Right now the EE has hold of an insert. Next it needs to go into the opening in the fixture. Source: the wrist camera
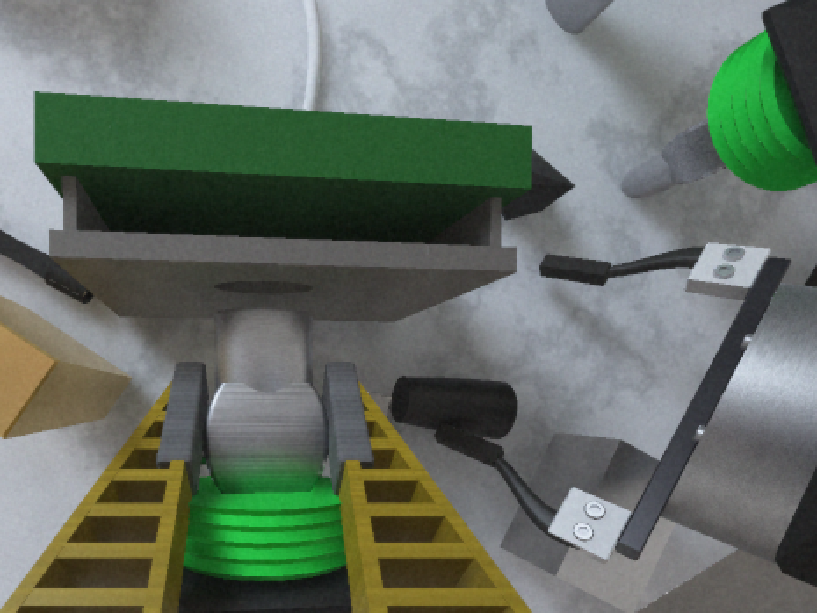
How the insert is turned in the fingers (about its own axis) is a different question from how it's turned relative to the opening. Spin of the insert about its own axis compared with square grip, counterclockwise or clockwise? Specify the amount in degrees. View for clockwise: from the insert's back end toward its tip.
clockwise, 6°
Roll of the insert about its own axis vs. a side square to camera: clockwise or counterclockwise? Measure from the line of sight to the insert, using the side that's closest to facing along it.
clockwise
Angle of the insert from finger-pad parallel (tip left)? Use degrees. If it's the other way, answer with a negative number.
0
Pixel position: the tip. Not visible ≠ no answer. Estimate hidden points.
[264, 312]
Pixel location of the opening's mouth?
[264, 287]
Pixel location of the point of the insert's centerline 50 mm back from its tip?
[264, 484]
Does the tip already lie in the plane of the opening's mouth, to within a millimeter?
no
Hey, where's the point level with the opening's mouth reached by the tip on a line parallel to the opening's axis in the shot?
[264, 287]
